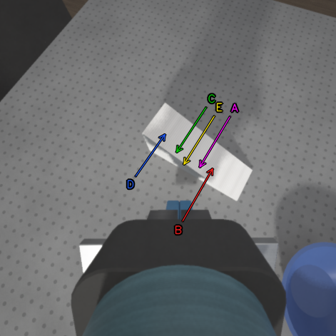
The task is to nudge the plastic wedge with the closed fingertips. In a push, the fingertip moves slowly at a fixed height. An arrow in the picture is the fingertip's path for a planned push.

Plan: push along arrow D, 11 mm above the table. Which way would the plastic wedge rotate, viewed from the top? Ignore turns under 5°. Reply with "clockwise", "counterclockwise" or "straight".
clockwise
